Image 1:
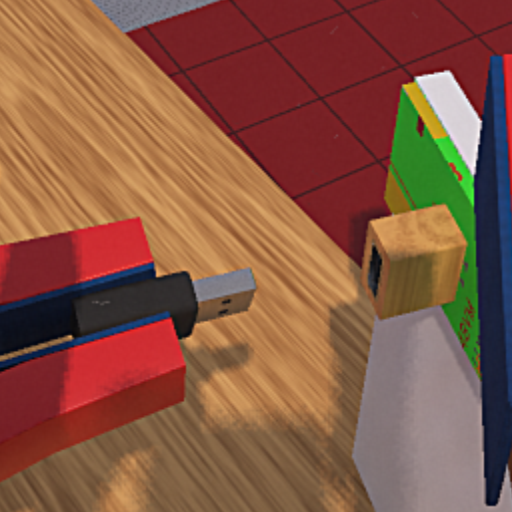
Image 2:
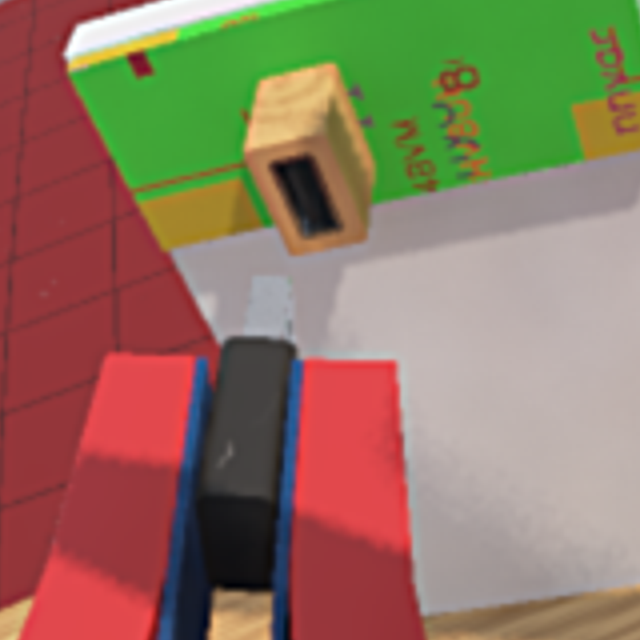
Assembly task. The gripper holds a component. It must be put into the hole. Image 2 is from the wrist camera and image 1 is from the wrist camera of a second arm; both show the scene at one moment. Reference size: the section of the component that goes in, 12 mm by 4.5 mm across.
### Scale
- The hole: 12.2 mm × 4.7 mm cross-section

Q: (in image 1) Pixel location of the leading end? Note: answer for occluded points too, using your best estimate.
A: (249, 289)

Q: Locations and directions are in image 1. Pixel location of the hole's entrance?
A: (374, 271)

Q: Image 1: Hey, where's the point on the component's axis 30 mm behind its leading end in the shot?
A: (95, 326)

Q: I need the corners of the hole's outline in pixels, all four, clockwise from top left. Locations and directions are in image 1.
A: (373, 242), (382, 259), (376, 299), (367, 281)

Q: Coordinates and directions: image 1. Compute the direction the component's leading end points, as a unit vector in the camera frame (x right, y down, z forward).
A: [0.92, -0.18, 0.34]

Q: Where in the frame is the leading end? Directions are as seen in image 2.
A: (275, 313)

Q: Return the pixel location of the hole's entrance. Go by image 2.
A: (306, 197)

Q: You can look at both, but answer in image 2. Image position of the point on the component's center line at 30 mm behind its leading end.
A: (244, 516)

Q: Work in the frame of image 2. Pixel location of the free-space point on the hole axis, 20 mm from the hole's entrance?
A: (291, 299)

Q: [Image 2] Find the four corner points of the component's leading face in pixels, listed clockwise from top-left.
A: (253, 274), (292, 275), (296, 350), (258, 349)

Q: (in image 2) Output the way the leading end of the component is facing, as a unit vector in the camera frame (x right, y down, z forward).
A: [0.04, -0.73, 0.68]

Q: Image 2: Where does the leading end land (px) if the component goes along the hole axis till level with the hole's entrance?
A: (297, 174)

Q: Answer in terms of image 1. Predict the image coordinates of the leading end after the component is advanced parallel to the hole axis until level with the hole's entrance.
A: (376, 258)

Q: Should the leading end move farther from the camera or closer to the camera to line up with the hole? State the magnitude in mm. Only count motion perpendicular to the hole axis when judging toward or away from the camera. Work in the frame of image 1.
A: Farther, 3.1 mm

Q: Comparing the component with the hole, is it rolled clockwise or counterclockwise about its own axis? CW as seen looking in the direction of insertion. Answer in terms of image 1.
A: Clockwise

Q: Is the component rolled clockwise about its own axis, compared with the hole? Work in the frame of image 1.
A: Yes

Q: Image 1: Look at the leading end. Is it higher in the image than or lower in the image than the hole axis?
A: Higher

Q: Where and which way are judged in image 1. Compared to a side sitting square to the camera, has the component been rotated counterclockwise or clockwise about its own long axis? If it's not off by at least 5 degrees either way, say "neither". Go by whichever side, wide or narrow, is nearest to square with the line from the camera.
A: Counterclockwise

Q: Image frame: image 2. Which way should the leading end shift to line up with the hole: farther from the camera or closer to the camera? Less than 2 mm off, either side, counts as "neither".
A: Farther

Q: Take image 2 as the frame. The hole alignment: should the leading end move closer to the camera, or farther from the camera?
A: Farther
